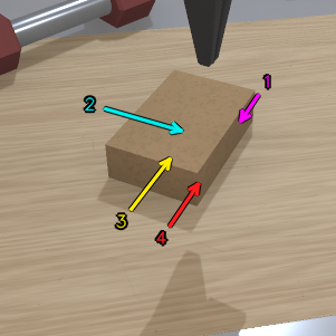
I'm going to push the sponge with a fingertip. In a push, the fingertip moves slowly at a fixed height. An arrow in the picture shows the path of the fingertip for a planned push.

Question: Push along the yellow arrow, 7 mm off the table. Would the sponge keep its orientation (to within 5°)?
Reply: Yes.
